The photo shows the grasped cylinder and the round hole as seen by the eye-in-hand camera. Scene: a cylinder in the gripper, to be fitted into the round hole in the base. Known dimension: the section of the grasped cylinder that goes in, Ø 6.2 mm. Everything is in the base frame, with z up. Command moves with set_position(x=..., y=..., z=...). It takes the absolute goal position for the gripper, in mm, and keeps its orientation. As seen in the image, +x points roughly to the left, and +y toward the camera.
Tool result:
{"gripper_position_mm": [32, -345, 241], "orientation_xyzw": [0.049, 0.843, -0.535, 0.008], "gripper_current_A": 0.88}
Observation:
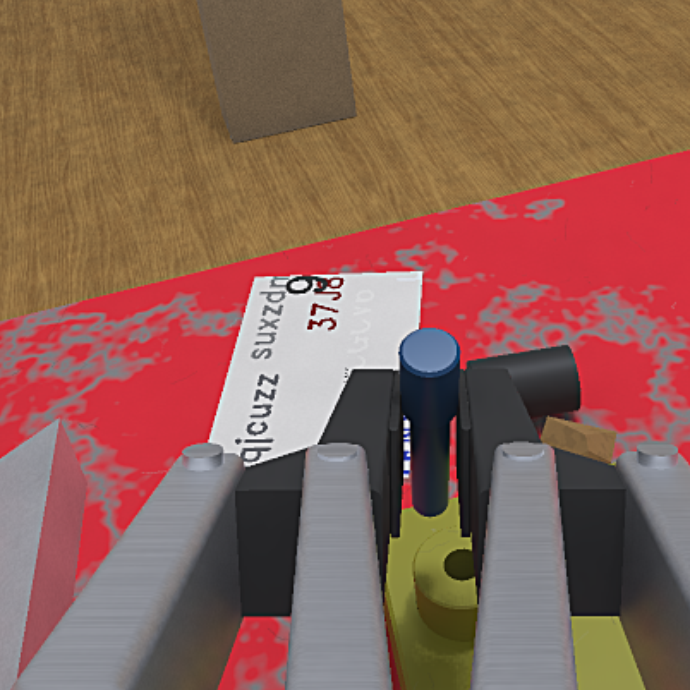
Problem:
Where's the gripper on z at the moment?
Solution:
241

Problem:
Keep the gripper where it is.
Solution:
set_position(x=32, y=-345, z=241)
